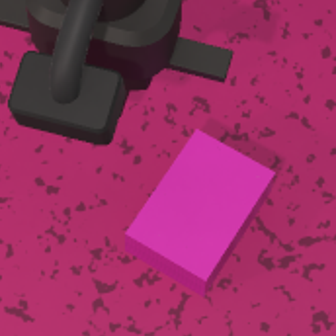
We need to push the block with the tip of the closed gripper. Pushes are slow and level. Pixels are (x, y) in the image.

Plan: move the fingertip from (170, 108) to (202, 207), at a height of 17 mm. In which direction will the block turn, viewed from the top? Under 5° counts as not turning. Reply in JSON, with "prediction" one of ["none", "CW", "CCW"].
{"prediction": "CW"}
